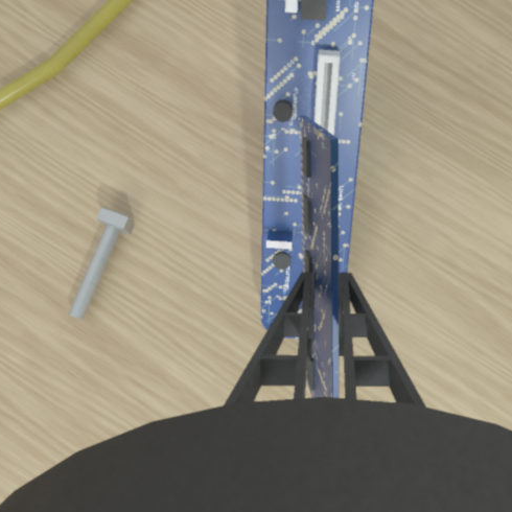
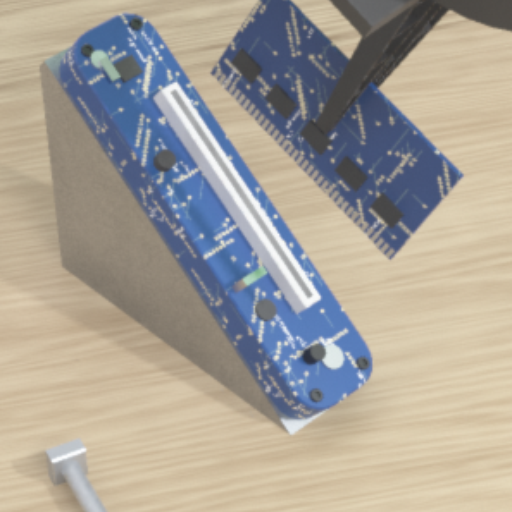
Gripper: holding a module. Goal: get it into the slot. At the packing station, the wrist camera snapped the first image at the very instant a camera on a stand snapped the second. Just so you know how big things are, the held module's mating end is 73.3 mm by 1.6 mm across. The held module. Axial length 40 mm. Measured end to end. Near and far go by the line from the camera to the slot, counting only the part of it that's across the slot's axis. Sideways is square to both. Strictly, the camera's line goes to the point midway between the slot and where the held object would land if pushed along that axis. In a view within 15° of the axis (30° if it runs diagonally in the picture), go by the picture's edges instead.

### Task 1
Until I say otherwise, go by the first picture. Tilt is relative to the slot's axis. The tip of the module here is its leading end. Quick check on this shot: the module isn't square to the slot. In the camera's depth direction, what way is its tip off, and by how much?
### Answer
Away from the camera, 12°

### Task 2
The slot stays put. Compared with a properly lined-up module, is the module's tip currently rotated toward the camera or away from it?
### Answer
The tip is rotated 12° away from the camera.

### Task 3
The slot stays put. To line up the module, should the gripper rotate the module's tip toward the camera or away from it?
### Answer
Rotate the tip 12° toward the camera.

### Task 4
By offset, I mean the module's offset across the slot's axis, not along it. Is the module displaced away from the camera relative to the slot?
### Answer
Yes

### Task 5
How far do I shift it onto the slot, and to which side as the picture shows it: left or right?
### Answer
3.3 mm to the right

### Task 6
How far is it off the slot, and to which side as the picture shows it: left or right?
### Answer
3.3 mm to the left

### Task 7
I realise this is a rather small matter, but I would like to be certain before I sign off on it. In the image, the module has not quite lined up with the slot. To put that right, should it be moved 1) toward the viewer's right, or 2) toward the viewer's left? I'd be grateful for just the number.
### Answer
1

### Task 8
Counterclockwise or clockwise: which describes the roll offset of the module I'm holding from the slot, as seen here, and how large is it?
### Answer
Counterclockwise, 3°.

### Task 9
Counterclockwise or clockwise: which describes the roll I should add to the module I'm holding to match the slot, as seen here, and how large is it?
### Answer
Clockwise, 3°.

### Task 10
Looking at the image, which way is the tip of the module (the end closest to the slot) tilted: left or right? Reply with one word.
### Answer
left

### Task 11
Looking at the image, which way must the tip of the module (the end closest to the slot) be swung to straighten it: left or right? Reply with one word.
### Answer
right
